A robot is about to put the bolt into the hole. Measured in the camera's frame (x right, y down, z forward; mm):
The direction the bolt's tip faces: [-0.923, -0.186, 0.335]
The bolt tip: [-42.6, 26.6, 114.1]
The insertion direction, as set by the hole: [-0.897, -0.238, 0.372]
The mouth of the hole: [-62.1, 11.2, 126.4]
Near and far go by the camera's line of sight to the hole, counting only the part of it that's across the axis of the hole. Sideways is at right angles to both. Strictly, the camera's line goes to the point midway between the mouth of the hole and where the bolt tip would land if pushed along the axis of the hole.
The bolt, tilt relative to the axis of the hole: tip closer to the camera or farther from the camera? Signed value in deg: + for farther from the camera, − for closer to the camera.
-1.1
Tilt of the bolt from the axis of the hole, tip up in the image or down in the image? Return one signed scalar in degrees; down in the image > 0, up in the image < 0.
3.8
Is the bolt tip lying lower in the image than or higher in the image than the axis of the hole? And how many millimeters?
Lower, 10.3 mm
